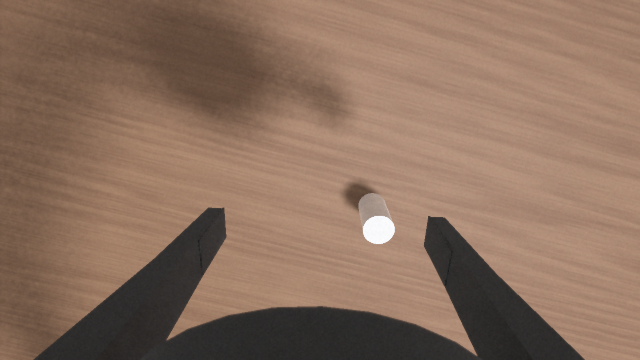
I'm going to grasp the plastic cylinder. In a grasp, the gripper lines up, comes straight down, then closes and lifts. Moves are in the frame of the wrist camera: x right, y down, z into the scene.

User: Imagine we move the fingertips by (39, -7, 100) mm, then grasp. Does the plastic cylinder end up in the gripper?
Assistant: No.
